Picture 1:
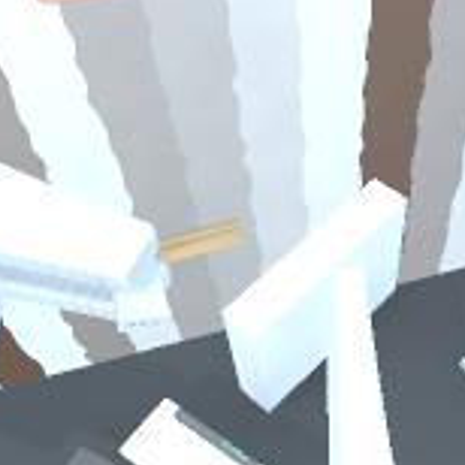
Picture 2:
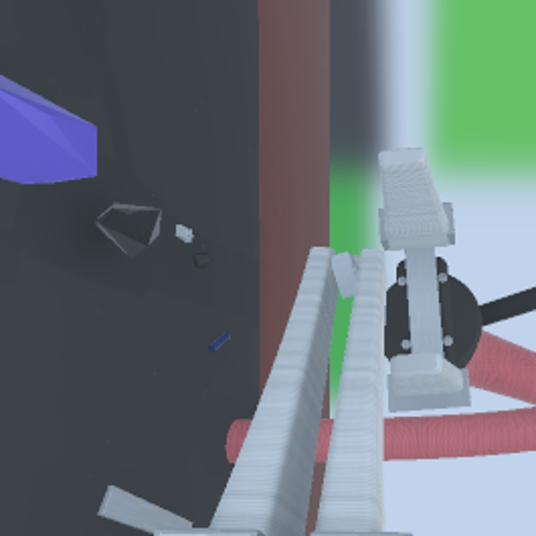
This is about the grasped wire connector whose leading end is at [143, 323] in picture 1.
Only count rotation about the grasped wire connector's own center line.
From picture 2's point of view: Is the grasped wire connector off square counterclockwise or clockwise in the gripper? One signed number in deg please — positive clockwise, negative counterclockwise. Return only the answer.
-18

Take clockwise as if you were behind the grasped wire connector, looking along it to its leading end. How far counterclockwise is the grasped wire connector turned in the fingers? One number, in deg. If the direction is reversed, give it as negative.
18

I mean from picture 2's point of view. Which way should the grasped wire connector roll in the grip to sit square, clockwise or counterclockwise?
Clockwise

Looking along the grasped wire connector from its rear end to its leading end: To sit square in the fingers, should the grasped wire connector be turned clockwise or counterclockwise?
Clockwise
